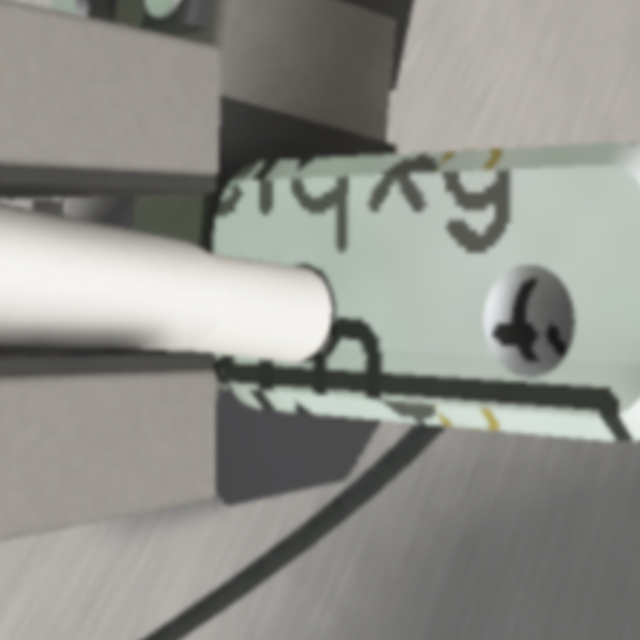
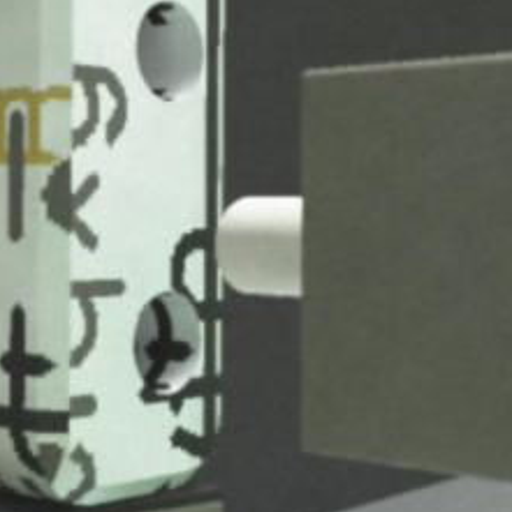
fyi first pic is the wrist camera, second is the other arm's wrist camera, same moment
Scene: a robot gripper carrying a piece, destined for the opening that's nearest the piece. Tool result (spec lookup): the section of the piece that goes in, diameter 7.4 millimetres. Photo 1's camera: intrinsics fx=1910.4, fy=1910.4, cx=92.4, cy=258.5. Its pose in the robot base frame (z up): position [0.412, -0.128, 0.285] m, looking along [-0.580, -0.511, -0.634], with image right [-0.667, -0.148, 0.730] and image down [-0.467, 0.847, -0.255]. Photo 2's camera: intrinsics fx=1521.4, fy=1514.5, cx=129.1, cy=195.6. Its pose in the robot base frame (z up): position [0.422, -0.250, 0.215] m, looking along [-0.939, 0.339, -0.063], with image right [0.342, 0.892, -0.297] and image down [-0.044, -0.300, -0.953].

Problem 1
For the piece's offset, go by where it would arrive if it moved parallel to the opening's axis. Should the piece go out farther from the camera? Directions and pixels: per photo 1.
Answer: Yes
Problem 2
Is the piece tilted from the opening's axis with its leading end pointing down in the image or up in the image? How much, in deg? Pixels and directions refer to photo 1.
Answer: Down, 6°
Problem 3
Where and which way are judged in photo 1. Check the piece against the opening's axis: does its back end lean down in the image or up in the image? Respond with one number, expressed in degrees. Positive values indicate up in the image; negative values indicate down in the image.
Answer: 6
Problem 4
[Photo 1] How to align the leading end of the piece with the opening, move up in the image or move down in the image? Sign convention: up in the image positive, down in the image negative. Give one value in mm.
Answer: 0.1
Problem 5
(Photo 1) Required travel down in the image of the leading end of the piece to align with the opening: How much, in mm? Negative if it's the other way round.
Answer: -0.1
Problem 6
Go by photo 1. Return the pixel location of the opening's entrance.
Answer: (300, 313)
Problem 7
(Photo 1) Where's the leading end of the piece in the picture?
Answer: (298, 314)
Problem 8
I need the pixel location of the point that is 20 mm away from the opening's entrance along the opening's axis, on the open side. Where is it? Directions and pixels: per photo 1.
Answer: (114, 314)
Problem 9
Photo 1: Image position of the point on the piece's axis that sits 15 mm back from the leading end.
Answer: (151, 295)
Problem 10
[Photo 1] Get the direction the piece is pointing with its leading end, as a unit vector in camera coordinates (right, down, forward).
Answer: [0.78, 0.11, 0.62]
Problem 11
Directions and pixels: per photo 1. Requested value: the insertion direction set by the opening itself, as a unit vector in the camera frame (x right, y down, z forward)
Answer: [0.78, 0.01, 0.62]
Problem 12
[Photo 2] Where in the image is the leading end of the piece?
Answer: (246, 245)
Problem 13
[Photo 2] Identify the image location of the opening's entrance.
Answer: (167, 342)
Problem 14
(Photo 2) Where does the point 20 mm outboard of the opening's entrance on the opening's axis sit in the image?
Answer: (374, 360)
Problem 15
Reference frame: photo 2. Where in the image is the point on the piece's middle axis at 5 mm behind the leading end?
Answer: (294, 247)
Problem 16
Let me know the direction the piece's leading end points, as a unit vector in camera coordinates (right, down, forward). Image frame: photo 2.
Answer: [-0.66, 0.00, 0.75]
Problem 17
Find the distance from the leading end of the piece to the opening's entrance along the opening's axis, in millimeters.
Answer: 8.2 mm
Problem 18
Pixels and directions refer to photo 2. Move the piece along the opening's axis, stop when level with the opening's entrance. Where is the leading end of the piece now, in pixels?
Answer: (167, 243)
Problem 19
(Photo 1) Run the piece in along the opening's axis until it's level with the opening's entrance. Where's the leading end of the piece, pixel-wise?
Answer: (371, 314)
